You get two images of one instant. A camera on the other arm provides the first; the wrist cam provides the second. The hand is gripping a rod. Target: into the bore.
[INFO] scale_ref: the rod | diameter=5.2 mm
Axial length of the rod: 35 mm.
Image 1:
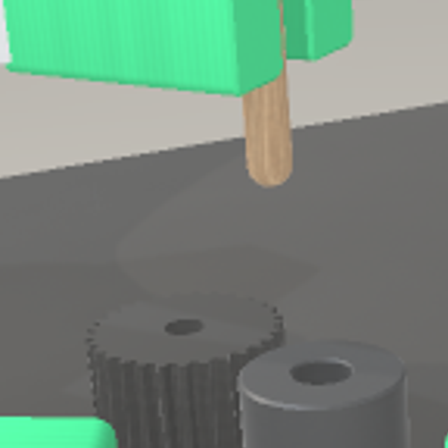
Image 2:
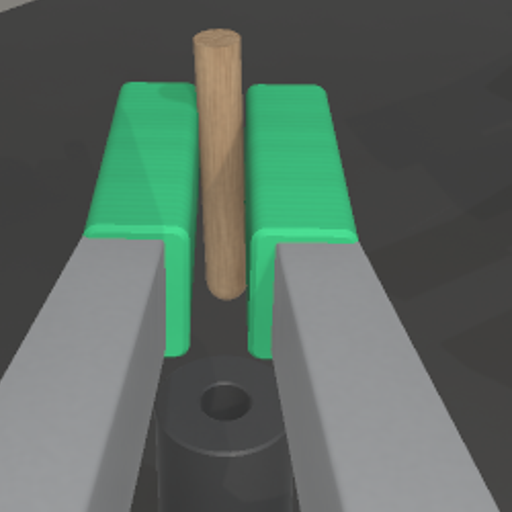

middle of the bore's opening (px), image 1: [321, 371]
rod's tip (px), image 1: [271, 185]
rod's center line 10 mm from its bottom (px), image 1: [265, 97]
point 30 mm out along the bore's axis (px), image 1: [307, 120]
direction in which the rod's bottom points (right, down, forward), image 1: [0.08, 0.91, 0.40]
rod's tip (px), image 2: [227, 295]
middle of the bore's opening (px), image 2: [225, 400]
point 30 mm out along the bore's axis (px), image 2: [225, 220]
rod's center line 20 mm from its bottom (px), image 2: [221, 159]
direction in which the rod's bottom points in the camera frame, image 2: [0.04, 0.89, 0.45]
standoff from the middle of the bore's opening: 22.2 mm
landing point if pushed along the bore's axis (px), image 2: [227, 427]
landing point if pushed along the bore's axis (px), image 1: [284, 365]

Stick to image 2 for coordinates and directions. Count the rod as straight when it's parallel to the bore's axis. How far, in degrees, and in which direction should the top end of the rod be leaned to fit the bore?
2° to the right

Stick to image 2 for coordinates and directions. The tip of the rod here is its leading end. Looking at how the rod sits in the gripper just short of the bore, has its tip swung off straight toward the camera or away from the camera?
Its tip has swung 2° away from the camera.

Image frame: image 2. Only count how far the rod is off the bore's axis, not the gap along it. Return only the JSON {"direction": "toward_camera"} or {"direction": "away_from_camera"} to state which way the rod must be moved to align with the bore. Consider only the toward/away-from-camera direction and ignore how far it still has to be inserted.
{"direction": "away_from_camera"}

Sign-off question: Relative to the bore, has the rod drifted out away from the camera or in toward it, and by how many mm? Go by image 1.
Out away from the camera, 2.6 mm

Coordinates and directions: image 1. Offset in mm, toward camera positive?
-2.6 mm
